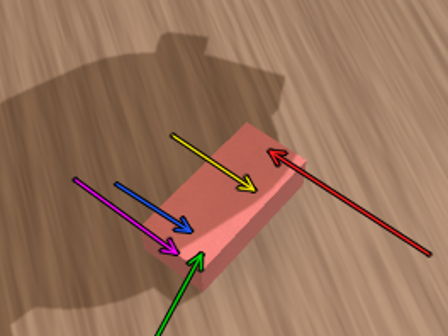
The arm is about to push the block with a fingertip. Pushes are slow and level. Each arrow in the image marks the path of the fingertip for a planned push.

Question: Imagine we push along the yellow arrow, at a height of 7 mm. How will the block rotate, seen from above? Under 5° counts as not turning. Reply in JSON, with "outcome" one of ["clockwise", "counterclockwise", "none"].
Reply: {"outcome": "clockwise"}
